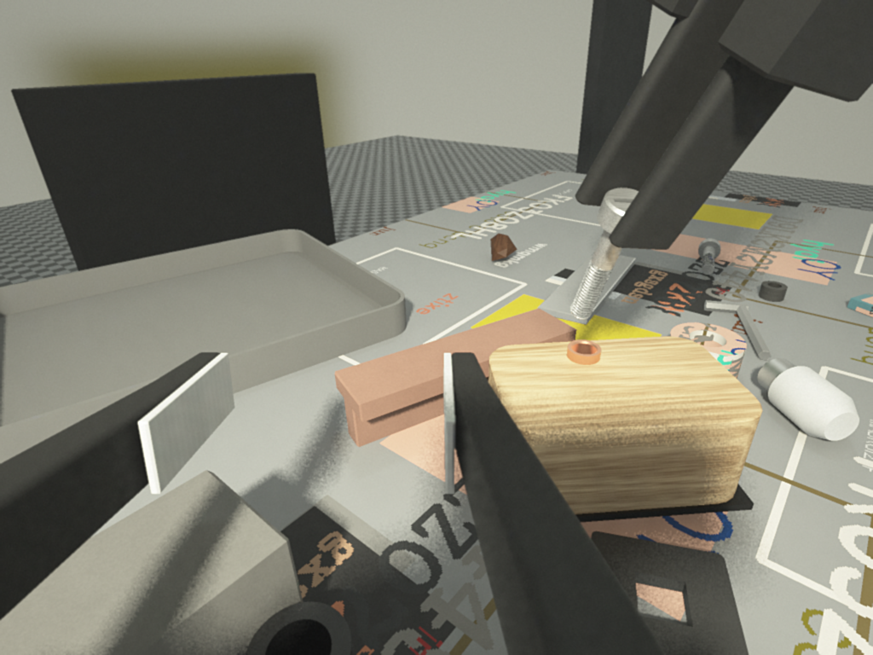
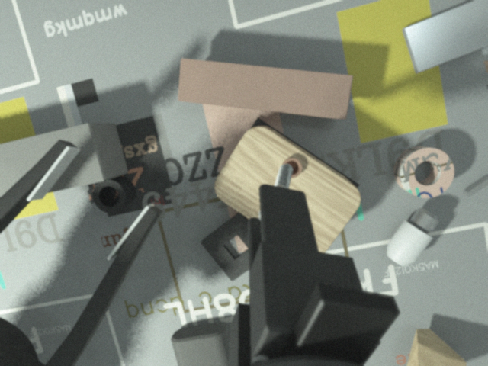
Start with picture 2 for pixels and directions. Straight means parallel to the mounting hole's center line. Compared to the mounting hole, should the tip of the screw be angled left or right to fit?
Left.
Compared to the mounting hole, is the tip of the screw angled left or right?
Right.
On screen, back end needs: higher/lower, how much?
Higher, 21°
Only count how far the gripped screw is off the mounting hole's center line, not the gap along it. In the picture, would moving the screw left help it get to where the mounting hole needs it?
No
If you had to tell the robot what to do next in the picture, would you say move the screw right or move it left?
I'd say move it right.
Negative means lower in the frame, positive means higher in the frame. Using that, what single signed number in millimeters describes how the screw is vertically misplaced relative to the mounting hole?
+1 mm
